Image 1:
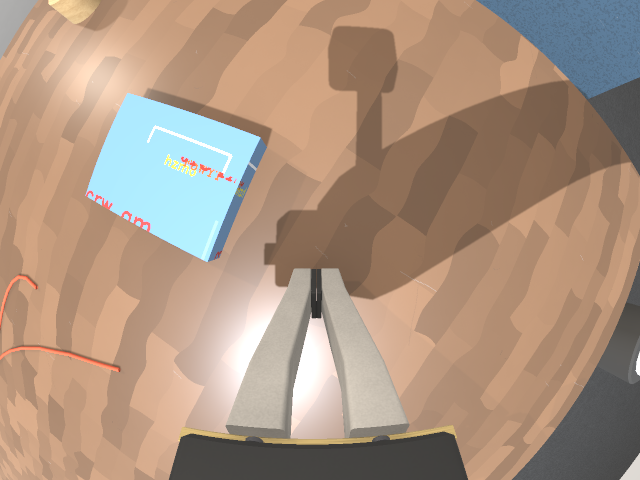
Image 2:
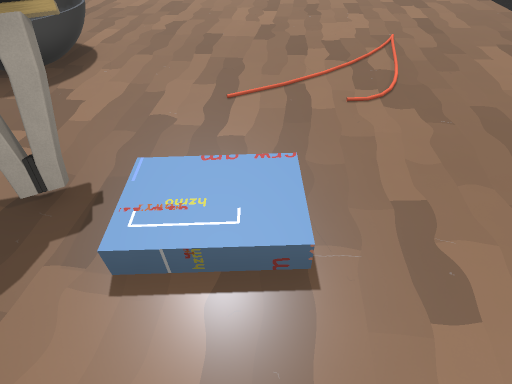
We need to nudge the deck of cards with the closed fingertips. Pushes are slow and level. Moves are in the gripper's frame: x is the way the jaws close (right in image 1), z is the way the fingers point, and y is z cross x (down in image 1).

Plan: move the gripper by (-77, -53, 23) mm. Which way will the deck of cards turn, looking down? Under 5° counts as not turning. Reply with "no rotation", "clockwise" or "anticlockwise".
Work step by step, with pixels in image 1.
The push goes from (316, 281) to (182, 180).
In image 1, it goes mostly left.
The center of mass is at (166, 170).
The push's line passes through the center of mass.
Pushing left, through the center of mass, slides it with almost no turn.
Answer: no rotation
